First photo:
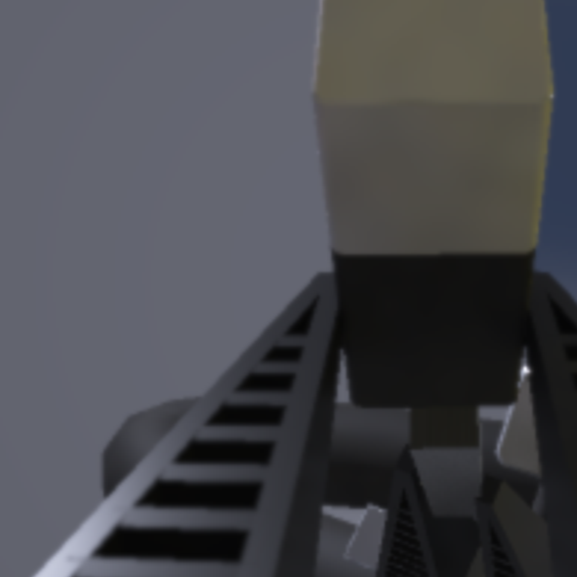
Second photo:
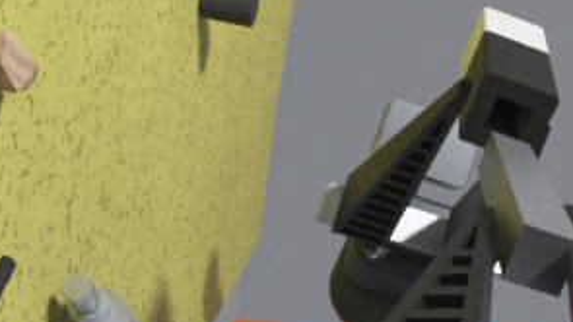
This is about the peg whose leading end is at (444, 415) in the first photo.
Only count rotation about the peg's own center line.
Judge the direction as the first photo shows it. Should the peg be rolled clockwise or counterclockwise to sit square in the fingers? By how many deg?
22.9° clockwise
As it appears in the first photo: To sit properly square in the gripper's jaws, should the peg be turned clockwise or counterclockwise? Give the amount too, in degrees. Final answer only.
22.9° clockwise
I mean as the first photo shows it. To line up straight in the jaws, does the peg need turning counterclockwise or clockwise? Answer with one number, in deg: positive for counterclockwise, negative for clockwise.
-22.9
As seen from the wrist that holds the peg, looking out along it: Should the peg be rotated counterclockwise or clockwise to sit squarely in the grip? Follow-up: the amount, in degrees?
22.9° counterclockwise
